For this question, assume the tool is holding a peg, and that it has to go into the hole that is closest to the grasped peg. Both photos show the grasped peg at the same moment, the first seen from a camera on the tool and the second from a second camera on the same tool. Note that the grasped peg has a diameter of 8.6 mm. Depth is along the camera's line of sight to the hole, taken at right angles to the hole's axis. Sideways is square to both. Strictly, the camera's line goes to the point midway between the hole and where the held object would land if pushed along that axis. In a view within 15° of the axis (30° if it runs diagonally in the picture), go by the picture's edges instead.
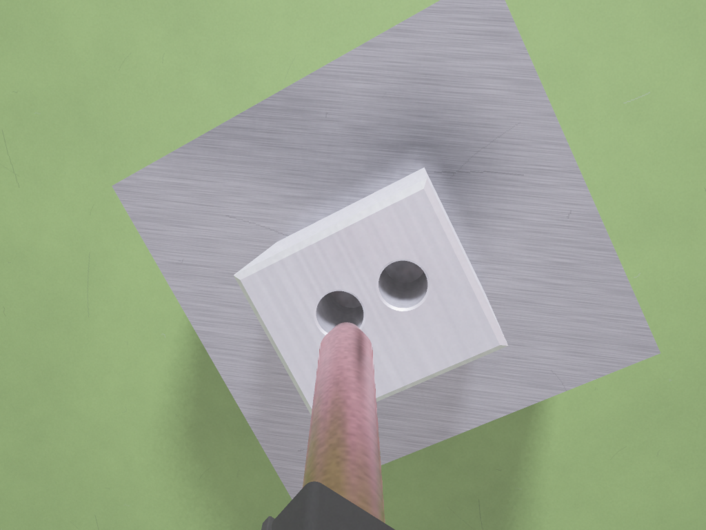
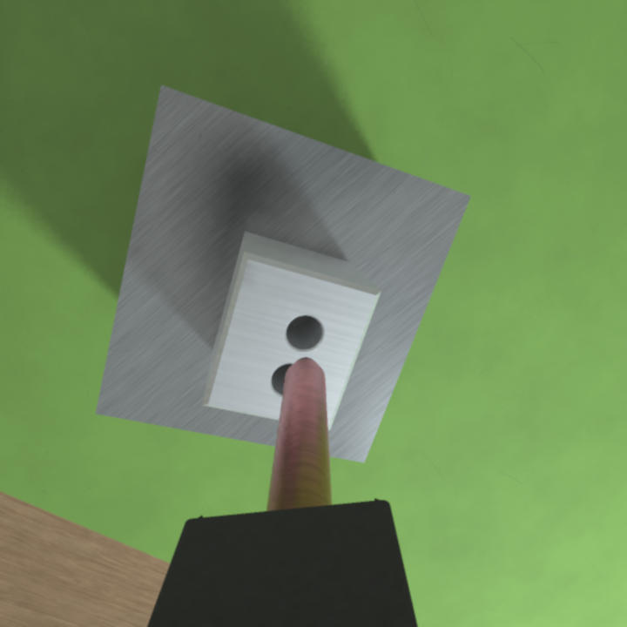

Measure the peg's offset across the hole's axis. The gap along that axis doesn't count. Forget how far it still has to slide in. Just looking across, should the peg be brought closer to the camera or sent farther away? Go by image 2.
closer

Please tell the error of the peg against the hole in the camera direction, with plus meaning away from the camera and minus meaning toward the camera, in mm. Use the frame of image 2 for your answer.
+2 mm

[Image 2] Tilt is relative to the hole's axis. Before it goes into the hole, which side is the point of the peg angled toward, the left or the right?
It's angled toward the right.

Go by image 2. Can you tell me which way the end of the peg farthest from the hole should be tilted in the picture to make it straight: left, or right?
Right

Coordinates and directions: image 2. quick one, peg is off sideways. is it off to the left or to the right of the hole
to the left
